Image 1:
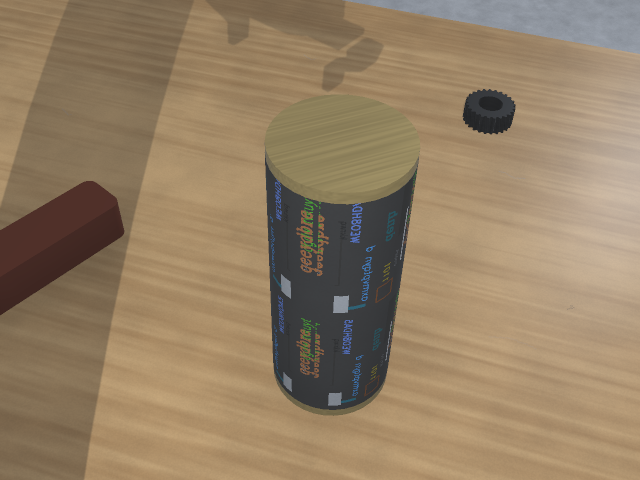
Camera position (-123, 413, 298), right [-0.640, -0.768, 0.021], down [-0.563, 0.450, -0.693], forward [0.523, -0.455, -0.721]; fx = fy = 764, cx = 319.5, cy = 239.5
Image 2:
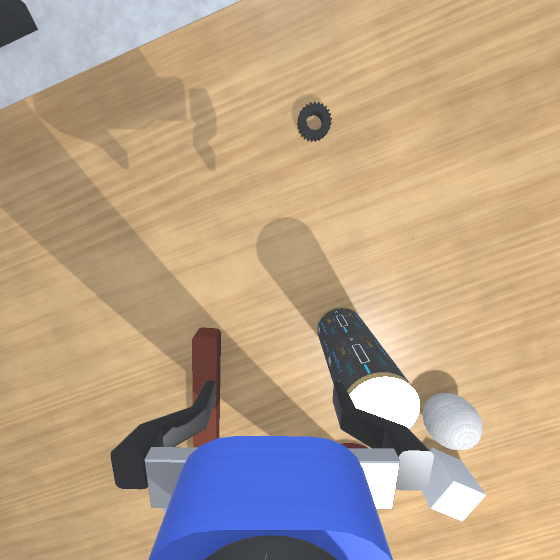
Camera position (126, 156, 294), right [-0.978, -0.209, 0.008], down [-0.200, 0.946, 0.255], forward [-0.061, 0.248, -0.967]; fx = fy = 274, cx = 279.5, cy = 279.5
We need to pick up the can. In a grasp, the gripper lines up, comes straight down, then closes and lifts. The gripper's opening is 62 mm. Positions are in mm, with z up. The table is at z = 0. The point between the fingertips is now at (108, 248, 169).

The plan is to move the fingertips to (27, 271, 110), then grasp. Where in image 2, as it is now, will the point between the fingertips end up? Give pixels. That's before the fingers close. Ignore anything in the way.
(371, 384)

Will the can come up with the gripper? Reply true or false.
true

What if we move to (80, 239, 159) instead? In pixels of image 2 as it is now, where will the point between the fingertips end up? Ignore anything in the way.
(326, 375)

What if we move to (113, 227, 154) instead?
(273, 341)

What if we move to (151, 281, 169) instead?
(184, 428)

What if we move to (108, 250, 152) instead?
(274, 375)

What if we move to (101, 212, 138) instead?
(297, 309)

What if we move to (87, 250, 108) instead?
(301, 345)

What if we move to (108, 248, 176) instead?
(274, 400)

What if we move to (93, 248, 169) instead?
(302, 397)
